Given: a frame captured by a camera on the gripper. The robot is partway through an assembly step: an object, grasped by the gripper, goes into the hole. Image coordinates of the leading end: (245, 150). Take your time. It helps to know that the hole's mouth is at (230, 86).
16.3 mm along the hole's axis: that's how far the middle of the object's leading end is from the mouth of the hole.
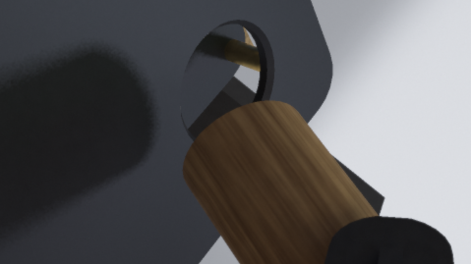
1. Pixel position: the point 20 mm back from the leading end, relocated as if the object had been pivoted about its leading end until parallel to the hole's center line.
(347, 192)
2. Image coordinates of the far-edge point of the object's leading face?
(283, 165)
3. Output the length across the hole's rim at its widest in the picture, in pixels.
123 px
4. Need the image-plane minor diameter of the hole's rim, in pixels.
82 px
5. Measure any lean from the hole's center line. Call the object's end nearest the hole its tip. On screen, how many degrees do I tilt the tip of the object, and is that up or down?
27°, down
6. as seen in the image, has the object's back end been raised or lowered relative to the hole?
it's been lowered.
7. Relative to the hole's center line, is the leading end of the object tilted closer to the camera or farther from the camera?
farther
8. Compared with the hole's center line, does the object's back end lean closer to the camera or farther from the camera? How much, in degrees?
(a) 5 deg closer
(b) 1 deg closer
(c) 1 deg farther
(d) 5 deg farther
a
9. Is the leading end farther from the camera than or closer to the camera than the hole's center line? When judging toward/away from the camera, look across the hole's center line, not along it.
closer
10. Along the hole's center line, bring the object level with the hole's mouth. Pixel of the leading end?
(169, 119)
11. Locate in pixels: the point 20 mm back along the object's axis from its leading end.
(310, 240)
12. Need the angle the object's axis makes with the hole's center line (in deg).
27 deg
